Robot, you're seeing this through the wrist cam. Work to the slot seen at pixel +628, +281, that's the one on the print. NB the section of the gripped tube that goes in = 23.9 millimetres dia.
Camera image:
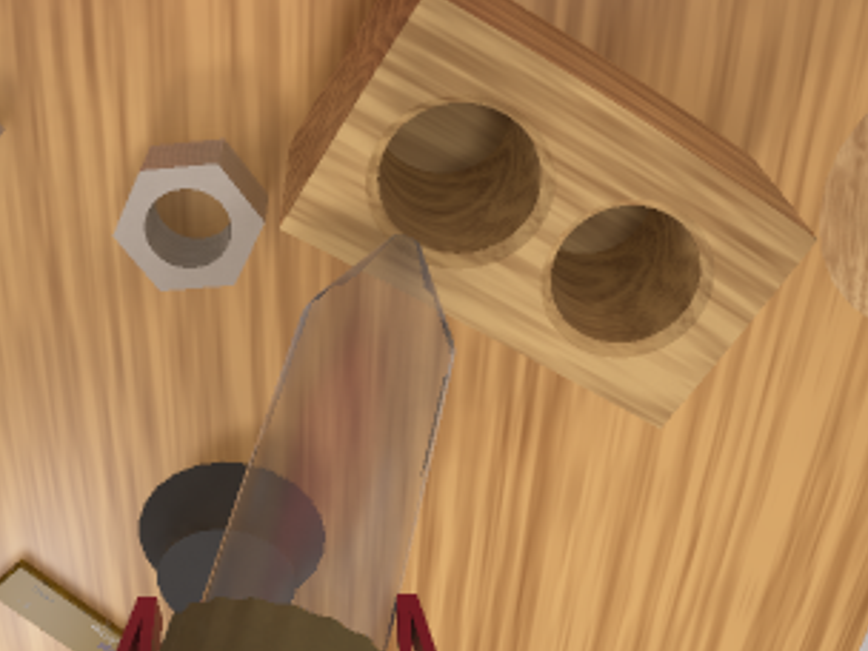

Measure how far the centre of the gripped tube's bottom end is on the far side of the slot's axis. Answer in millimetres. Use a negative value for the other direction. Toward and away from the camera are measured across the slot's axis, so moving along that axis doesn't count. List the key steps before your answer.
Tip at (403, 248), slot at (628, 281)
Gap along the axis ≈ 4.4 mm
Pushed straight in, it lands at (402, 236)
Its miss has a component of 104.9 px toward the camera
Scale that way ≈ 5.26 px/mm
Offset = 104.9 / 5.26 = 19.9 mm
So: -19.9
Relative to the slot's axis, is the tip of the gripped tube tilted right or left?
Right
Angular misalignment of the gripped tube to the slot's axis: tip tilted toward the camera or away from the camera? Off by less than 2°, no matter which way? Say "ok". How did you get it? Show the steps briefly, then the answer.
Tip at (403, 248)
50 mm back along its center line: (332, 492)
If it were straight, that would be at (420, 422)
The difference has a component of 58.8 px away from the camera
At about 6.35 px/mm, that's 58.8 / 6.35 = 9.3 mm
Its back end leans asin(9.3 / 50) = 11° that way, so its tip points toward the camera
So: Toward
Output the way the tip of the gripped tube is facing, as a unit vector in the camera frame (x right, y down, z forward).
[0.21, -0.77, 0.60]
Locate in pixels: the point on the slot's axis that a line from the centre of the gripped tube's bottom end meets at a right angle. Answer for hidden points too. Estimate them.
(634, 293)
